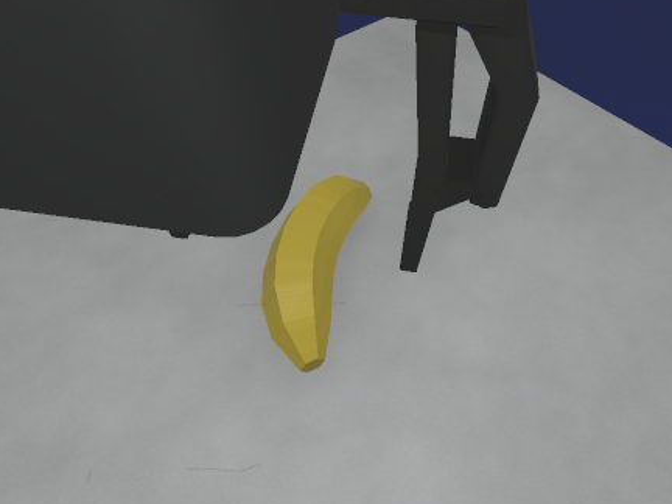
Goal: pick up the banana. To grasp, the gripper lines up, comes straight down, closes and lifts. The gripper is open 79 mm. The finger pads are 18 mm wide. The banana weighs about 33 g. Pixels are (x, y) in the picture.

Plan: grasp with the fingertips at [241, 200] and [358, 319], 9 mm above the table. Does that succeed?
Yes.
